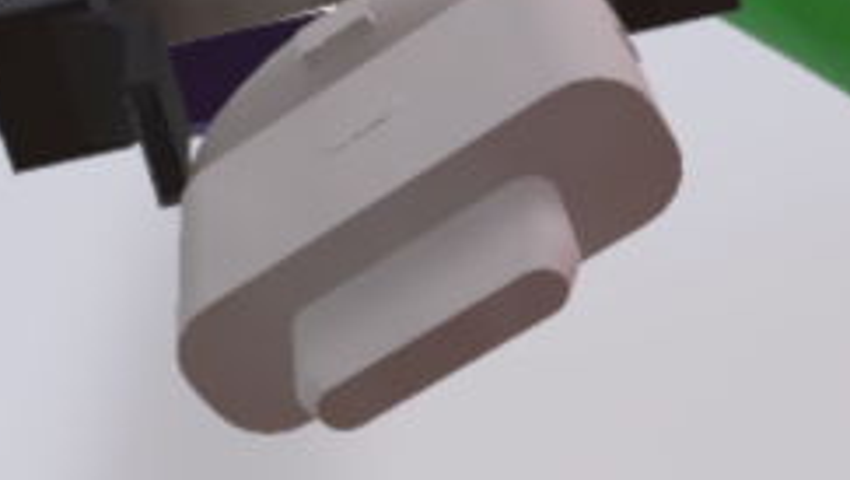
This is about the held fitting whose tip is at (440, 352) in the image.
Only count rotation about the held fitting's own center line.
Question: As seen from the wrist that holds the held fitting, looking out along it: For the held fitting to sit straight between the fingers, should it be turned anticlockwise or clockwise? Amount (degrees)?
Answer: Anticlockwise, 23°
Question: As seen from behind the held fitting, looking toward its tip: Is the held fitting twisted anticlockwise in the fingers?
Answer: No
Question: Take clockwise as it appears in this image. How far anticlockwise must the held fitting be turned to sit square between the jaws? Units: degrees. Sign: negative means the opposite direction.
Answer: -23
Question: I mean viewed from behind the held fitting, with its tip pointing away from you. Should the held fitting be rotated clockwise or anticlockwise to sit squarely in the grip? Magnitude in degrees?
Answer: Anticlockwise, 23°
